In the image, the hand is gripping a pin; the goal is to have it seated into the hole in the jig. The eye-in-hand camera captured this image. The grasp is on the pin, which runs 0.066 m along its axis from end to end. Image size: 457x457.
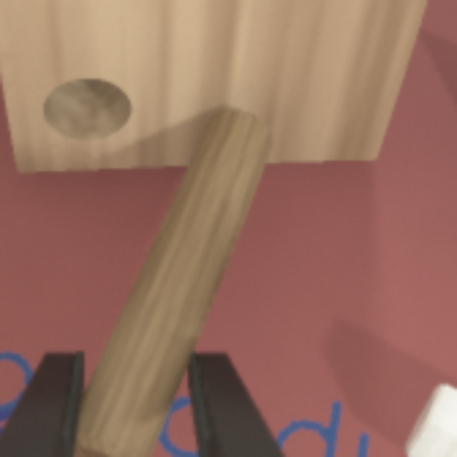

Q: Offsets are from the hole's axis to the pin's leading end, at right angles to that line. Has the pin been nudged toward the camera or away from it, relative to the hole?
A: Away from it

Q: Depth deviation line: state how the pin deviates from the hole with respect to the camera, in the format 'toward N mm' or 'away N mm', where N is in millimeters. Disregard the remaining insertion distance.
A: away 6.9 mm

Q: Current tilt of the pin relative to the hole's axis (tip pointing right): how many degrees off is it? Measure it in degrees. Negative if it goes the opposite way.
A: 24

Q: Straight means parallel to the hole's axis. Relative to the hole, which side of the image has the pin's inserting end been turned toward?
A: Right
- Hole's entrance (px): [87, 110]
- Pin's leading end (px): [242, 129]
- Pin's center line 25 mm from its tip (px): [198, 235]
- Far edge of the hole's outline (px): [93, 139]
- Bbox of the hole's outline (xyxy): [43, 78, 131, 140]
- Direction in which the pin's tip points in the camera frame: [0.37, -0.76, 0.54]
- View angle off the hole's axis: 46 degrees
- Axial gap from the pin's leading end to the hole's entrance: 2.1 mm
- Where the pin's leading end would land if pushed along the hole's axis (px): [240, 121]
